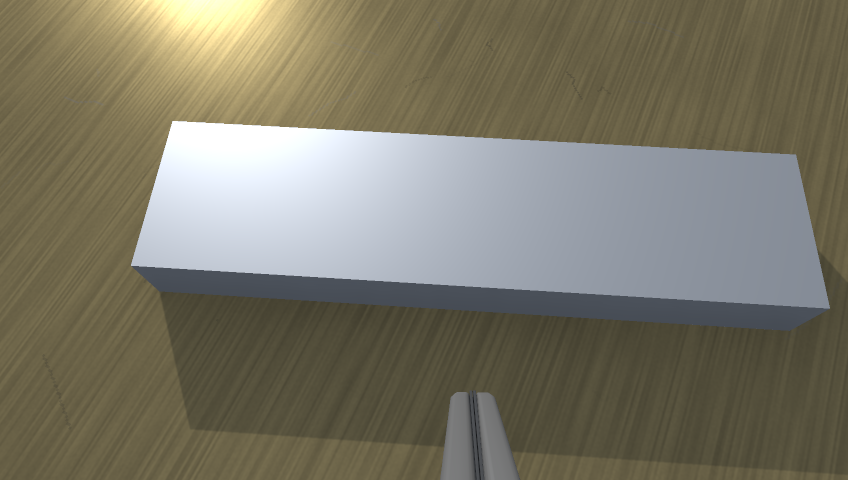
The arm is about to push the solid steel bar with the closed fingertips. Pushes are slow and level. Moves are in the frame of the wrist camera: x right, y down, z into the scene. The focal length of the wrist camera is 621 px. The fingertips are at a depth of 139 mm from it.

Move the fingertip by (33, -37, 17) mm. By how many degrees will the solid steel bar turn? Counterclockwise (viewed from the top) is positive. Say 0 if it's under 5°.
14

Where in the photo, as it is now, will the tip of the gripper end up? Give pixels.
(596, 235)
